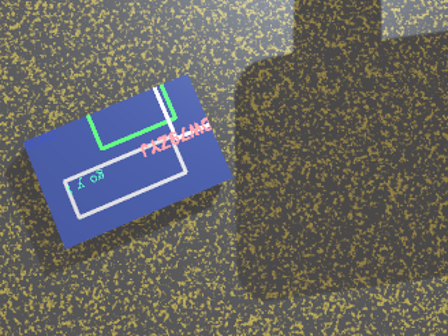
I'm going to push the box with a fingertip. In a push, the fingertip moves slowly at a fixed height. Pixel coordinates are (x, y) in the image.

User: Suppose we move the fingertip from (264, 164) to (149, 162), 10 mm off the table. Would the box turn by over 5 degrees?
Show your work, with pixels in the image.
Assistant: In the image, it goes mostly left.
The center of mass is at (127, 160).
The push's line passes through the center of mass.
Pushing left, through the center of mass, slides it with almost no turn.
Answer: No
